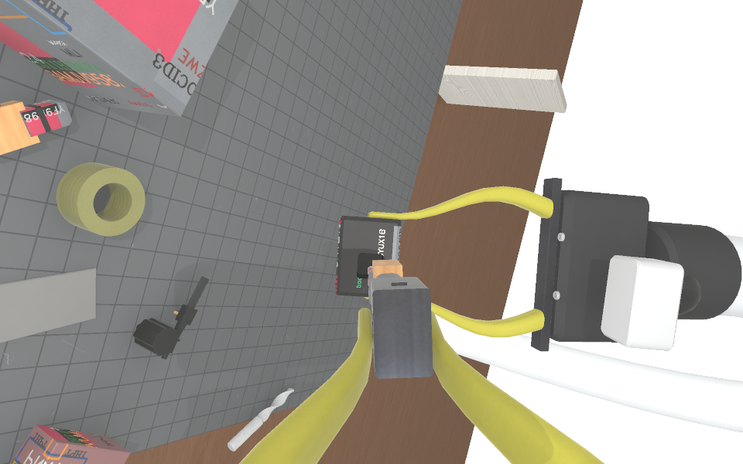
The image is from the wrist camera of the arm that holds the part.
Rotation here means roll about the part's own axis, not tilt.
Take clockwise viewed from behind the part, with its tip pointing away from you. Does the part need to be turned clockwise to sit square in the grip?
yes

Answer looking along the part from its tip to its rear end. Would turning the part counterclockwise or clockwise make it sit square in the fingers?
counterclockwise

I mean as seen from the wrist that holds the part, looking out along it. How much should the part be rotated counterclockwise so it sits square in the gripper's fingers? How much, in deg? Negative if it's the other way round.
-5
